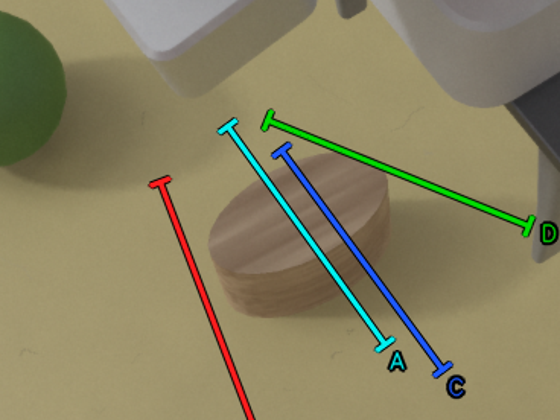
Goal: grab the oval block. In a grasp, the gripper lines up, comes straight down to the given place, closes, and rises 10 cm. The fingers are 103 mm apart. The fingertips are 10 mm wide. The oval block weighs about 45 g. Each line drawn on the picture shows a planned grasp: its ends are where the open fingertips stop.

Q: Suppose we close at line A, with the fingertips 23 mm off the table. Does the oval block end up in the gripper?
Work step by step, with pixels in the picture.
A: Open fingertips: (227, 126) and (385, 344)
Way in: clear.
The fingers overlap it by 16 mm from their tips.
Width at the pads: 36 mm
Once gripped, the pads press on it head-on.
Weight: about 45 g
Center of mass: (303, 236), 0 mm horizontally from the middle of where it's gripped
The pads can hold that.
Answer: Yes
